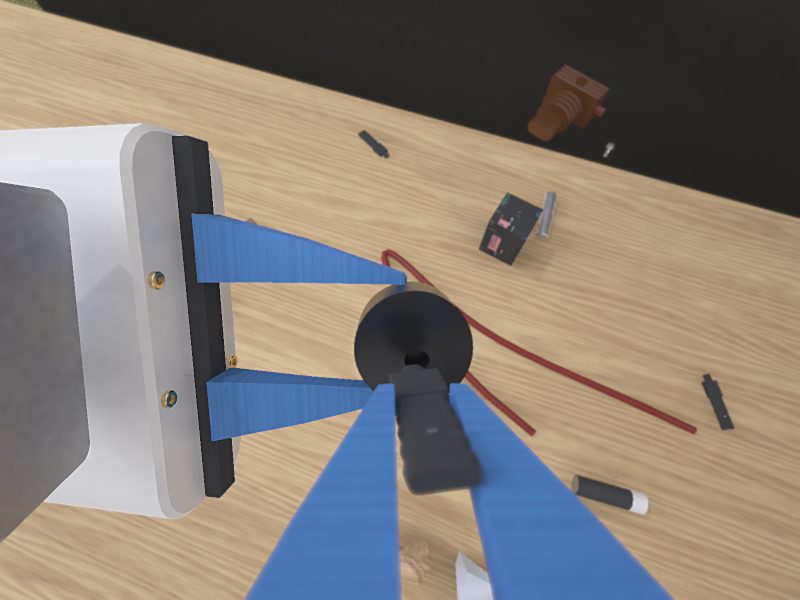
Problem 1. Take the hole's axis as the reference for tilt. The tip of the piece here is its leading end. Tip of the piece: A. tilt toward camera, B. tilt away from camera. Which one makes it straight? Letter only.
A
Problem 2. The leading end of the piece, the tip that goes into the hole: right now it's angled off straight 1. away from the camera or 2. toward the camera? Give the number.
1
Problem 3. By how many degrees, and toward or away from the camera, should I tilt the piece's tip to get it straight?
3 degrees, toward the camera.
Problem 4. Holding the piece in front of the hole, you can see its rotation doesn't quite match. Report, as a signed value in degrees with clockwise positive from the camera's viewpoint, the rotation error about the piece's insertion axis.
-6 degrees
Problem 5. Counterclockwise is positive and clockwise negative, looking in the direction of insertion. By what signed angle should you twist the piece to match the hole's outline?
-6°
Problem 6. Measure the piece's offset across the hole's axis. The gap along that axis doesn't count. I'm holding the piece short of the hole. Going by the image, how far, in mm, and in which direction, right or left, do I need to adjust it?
2 mm, right
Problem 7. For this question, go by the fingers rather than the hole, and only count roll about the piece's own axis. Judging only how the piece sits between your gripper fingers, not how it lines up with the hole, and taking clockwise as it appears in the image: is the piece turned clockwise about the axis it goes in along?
No
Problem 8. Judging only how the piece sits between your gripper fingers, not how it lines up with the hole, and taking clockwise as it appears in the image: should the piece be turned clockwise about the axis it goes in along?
Yes
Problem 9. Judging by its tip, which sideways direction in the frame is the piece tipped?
Left
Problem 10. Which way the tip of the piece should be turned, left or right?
It should be turned to the right.
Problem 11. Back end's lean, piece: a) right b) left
a
